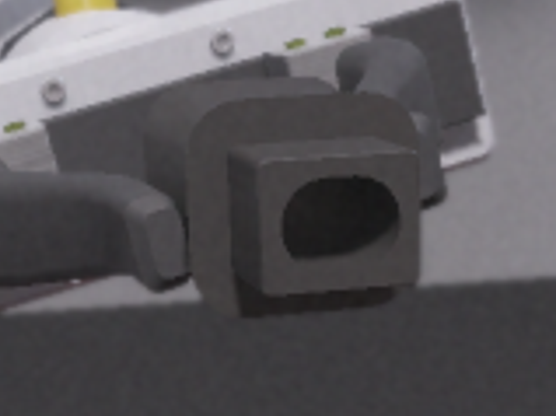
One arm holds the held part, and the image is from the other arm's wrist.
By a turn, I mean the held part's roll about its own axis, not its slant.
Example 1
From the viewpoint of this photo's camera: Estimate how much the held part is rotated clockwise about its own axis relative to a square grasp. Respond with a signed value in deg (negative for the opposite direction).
13
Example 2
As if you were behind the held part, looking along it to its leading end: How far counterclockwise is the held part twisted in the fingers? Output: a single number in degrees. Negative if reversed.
13
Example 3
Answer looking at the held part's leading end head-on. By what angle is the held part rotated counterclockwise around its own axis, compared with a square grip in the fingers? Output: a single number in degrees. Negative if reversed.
-13
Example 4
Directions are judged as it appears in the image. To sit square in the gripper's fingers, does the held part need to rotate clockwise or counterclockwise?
counterclockwise
